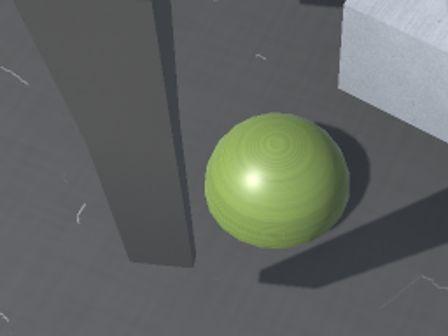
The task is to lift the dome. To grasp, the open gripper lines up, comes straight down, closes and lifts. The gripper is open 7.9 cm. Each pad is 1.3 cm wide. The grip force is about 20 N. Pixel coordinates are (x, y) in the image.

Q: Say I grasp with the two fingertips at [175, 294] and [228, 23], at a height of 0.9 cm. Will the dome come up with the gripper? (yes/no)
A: no
